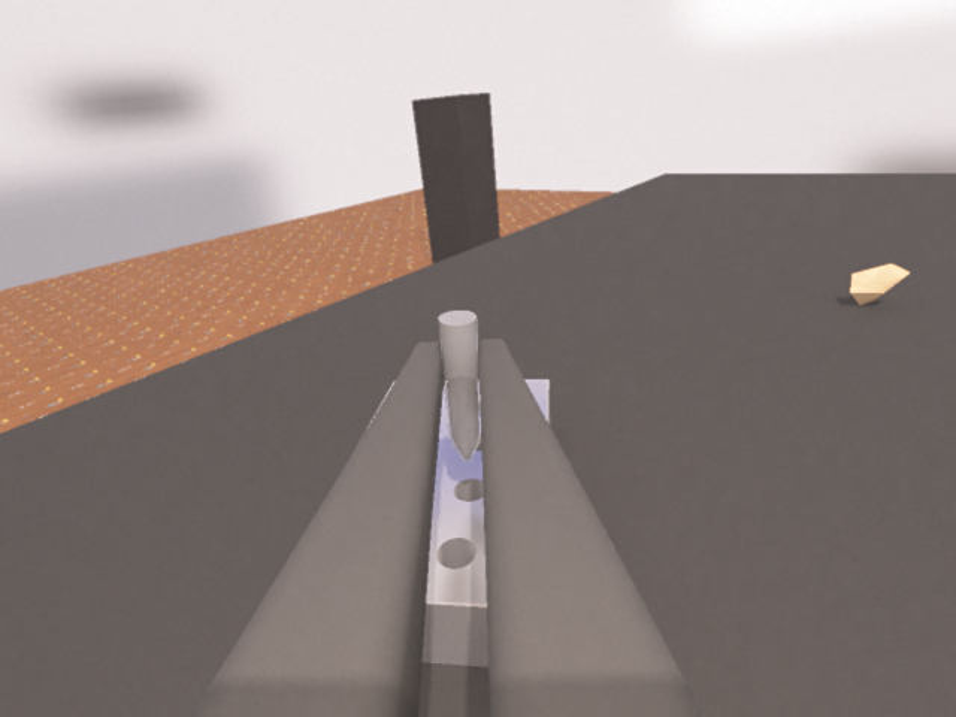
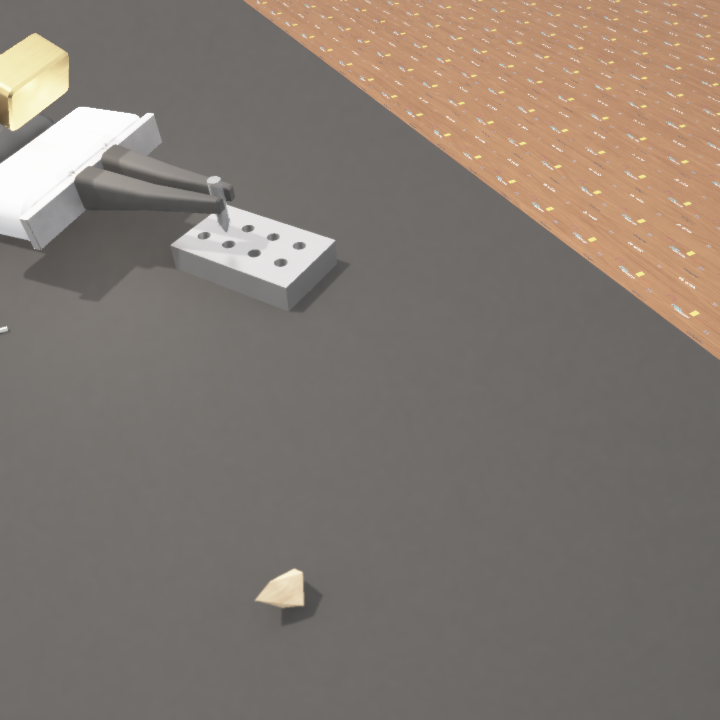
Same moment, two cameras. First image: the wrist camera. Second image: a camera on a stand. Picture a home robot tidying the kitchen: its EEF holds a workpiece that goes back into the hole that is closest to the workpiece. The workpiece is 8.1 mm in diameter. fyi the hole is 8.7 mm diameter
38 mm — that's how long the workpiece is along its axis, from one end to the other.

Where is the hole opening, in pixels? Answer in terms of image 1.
(470, 489)
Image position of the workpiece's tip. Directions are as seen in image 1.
(466, 459)
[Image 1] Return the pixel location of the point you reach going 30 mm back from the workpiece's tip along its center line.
(459, 350)
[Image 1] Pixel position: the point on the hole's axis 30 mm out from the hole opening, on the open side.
(458, 385)
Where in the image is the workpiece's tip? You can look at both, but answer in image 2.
(226, 232)
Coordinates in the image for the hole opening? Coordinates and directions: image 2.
(228, 244)
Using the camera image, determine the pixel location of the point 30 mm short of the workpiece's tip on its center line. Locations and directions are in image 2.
(216, 190)
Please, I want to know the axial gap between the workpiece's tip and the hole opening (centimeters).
0.92 cm
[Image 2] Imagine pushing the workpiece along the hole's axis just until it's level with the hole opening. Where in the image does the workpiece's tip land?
(228, 244)
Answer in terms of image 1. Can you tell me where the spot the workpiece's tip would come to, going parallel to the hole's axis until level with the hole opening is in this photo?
(470, 489)
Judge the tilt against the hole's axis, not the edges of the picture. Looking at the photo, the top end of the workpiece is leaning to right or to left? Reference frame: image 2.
left
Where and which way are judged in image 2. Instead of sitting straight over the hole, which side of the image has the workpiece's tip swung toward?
Right
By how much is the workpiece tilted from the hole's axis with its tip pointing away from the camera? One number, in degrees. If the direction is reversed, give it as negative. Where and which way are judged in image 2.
+1
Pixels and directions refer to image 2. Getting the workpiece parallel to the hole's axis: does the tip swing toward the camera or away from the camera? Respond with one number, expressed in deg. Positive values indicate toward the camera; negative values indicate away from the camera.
+1
